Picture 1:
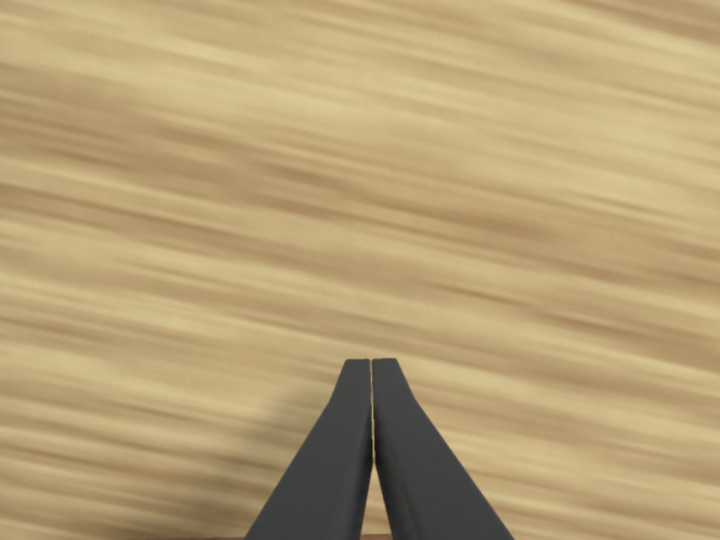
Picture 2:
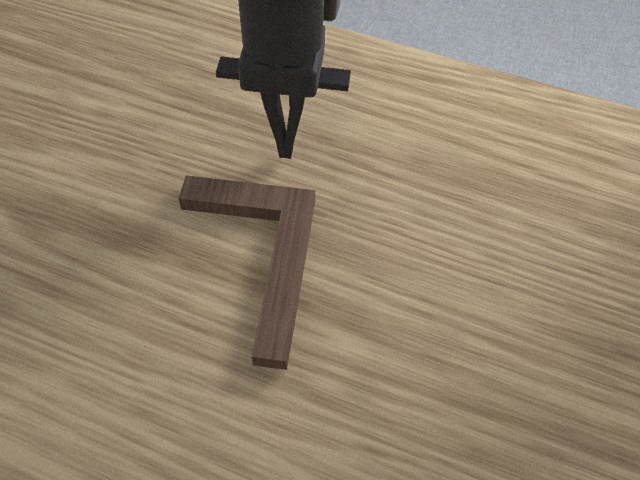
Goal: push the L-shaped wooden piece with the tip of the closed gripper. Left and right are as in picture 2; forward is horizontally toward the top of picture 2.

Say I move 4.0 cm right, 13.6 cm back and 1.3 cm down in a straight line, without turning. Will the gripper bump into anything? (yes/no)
yes
